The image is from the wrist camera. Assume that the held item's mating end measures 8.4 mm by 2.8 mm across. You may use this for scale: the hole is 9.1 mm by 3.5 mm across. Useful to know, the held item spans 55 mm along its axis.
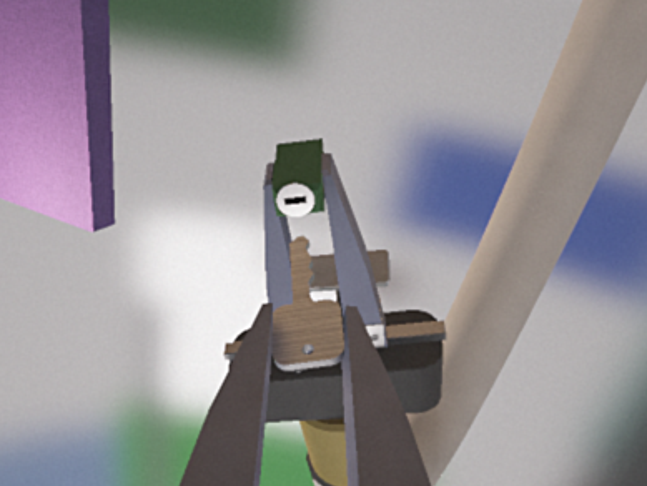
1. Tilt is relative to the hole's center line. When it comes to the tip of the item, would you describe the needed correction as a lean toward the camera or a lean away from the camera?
Away
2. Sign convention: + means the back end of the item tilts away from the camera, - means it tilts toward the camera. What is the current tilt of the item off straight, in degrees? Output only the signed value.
+10
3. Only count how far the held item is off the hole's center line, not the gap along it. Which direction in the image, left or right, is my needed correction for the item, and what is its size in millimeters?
Left, 3.0 mm
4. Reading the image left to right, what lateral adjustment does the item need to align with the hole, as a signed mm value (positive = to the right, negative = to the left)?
-3.0 mm
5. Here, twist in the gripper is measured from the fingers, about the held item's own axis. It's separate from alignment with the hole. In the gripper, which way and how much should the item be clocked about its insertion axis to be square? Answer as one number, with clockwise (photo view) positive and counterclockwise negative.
12°
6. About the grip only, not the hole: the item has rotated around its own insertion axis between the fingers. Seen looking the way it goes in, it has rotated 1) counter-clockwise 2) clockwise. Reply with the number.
1
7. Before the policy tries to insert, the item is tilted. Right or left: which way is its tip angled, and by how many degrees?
Left, 5 degrees
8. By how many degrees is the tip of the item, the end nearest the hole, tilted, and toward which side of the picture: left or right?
5° to the left
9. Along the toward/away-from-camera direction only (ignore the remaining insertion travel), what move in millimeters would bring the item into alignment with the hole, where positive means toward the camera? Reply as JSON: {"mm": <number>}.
{"mm": 4.1}
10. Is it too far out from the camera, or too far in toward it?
Too far out from the camera, 4.1 mm.
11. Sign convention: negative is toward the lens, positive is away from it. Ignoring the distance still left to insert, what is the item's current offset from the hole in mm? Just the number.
4.1
